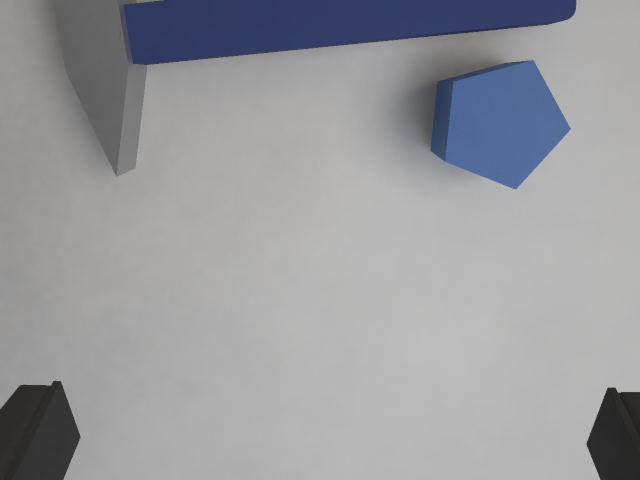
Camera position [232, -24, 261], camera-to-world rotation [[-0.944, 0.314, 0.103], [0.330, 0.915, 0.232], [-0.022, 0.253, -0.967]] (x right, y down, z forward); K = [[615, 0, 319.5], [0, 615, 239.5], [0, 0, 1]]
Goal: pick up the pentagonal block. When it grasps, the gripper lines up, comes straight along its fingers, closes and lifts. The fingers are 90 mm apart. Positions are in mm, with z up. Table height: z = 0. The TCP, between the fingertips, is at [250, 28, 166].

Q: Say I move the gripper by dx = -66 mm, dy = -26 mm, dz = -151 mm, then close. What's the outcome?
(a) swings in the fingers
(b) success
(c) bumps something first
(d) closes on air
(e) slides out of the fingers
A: b

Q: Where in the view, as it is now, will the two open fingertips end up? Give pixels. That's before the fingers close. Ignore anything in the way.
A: [355, 103] and [588, 103]

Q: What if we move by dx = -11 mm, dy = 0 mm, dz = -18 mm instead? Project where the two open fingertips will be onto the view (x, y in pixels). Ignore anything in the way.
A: [156, 347] and [611, 351]

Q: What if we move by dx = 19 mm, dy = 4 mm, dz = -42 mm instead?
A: [80, 355] and [451, 359]
